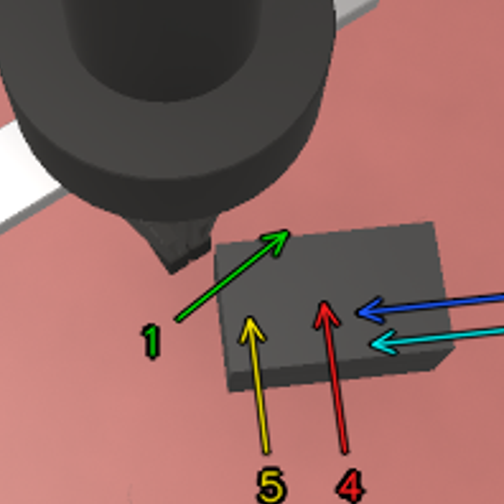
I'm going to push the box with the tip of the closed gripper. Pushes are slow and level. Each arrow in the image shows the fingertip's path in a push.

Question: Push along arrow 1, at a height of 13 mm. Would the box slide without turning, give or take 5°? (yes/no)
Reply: no

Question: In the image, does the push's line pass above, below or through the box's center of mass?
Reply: Above it

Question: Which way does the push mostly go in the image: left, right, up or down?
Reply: right

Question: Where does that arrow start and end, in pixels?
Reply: From (178, 319) to (285, 233)
